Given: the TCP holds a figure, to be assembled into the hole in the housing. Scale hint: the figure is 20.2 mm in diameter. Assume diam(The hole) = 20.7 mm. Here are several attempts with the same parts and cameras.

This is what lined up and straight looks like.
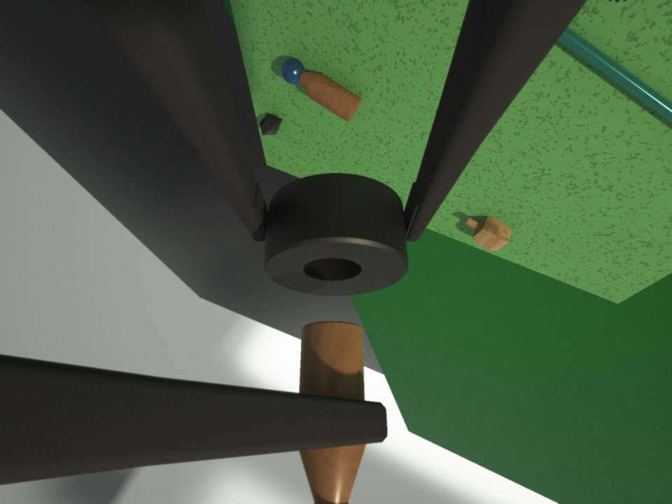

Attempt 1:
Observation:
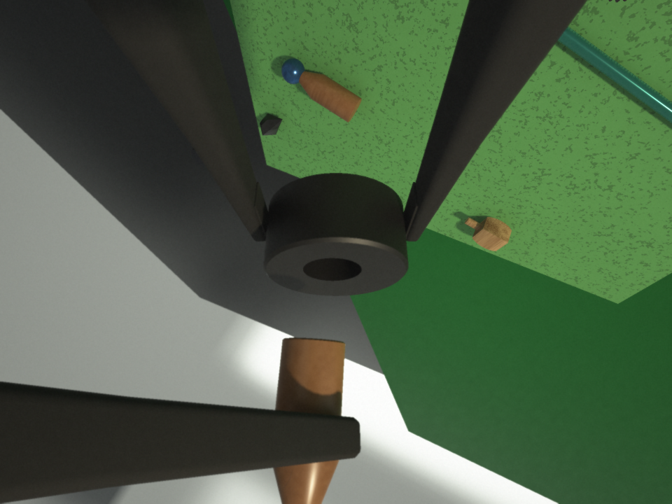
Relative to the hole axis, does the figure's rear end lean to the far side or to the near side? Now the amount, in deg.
8° to the far side

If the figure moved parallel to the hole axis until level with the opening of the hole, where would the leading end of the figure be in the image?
(315, 268)
